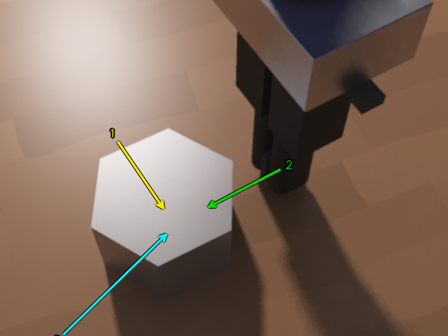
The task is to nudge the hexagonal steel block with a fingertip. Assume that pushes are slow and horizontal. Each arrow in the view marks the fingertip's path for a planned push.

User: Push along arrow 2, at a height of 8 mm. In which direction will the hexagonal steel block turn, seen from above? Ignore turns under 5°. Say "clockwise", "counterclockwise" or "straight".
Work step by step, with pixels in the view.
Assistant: The push goes from (279, 169) to (208, 206).
In the view, it goes mostly left.
The center of mass is at (166, 214). Projected to the push's height, it's at (168, 226).
The push's line passes through the center of mass.
Pushing left, through the center of mass, slides it with almost no turn.
Answer: straight
